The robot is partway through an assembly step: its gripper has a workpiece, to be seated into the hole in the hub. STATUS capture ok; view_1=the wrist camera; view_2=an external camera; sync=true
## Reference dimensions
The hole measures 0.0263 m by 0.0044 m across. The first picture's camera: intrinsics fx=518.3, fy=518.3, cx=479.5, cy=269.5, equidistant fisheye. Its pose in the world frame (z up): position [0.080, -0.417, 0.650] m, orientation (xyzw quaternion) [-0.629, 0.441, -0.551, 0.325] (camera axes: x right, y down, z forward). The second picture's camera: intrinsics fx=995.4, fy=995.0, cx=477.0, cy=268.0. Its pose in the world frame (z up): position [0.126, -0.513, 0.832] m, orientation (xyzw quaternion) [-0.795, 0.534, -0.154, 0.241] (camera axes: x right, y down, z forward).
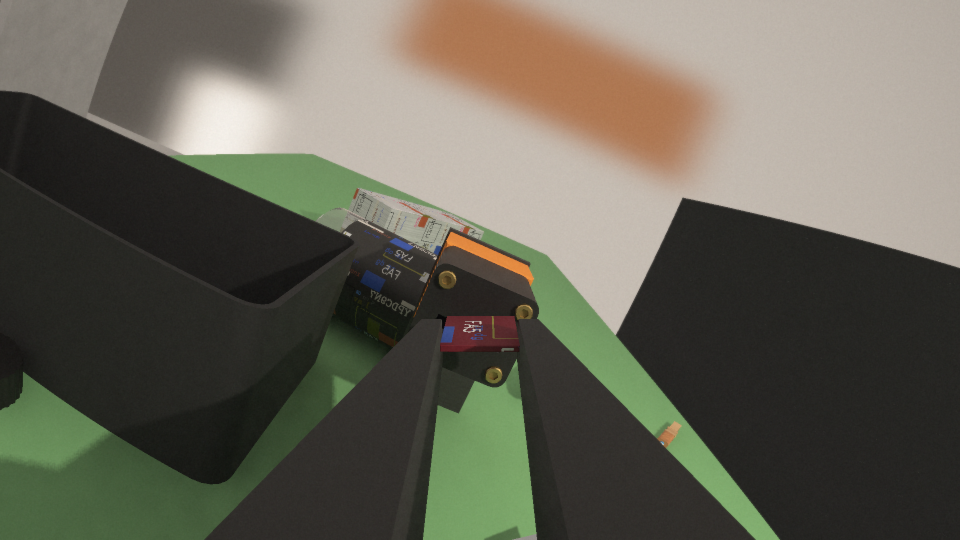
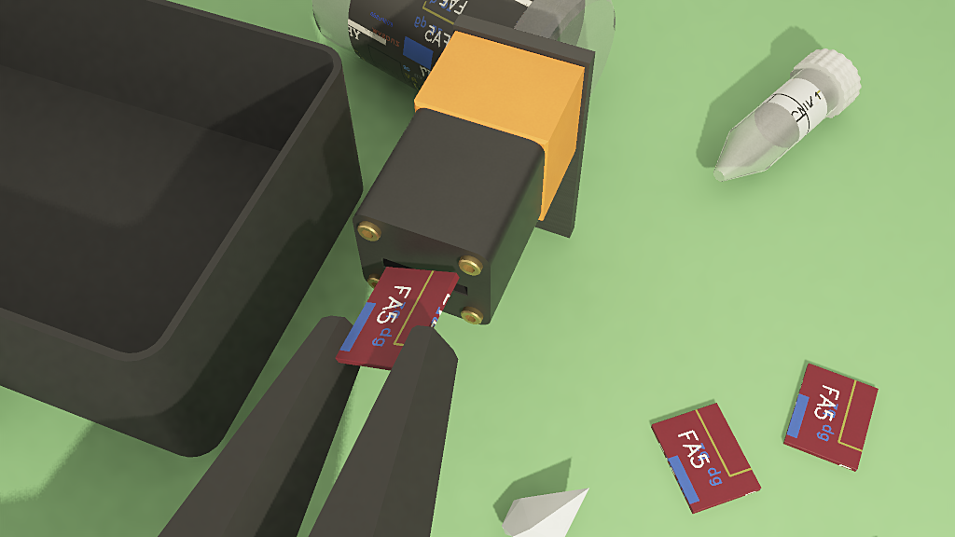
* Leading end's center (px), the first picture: (480, 318)
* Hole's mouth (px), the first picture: (468, 333)
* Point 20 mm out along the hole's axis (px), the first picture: (467, 352)
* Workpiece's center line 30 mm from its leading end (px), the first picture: (479, 346)
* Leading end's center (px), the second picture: (422, 271)
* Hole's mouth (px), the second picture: (424, 276)
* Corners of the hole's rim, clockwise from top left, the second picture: (382, 258), (466, 287), (466, 295), (383, 266)
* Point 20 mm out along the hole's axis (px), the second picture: (394, 333)
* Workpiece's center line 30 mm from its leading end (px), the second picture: (374, 359)
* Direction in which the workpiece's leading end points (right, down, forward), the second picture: [0.39, -0.77, 0.50]
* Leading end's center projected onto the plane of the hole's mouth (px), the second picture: (427, 263)
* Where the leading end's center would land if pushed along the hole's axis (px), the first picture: (480, 316)
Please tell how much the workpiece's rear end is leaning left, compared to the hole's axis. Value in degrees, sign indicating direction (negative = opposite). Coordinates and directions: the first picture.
0.4
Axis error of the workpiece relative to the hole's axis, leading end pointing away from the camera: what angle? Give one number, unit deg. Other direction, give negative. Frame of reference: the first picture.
0.2
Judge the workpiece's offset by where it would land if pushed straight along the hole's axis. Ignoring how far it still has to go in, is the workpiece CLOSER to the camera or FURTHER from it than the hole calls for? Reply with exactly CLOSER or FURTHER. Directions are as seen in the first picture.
CLOSER
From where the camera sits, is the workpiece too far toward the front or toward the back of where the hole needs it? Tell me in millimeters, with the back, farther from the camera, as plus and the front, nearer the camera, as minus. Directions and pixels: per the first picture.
-6.9 mm
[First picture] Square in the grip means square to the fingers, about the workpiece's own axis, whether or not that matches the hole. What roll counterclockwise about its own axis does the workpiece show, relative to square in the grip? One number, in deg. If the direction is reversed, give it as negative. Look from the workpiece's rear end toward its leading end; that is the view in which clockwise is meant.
0.0
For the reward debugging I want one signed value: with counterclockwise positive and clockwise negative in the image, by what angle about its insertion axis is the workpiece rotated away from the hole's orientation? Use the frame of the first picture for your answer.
24.0°
